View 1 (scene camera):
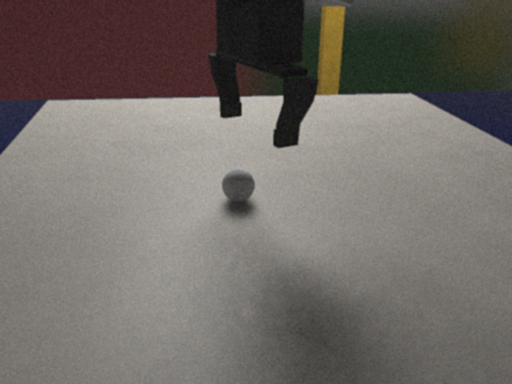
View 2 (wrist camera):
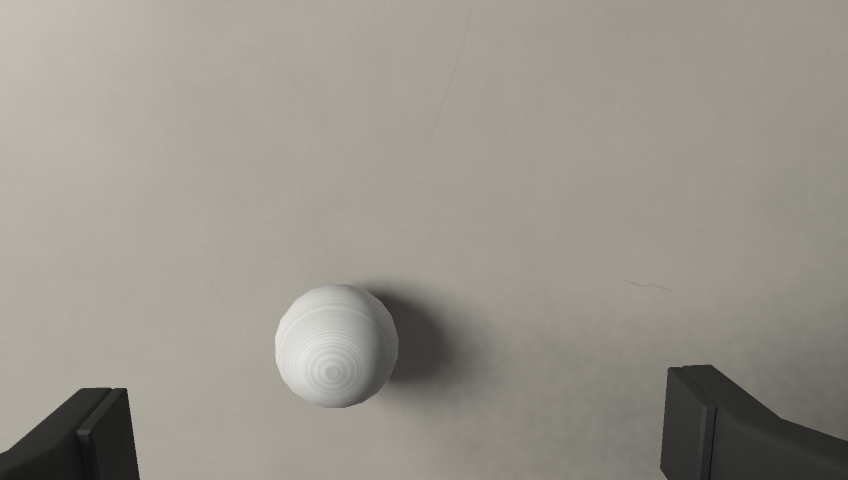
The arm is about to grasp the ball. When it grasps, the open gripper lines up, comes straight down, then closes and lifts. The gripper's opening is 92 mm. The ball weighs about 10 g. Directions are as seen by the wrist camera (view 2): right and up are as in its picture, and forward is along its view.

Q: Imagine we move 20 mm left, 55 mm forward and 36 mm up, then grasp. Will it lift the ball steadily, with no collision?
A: No.
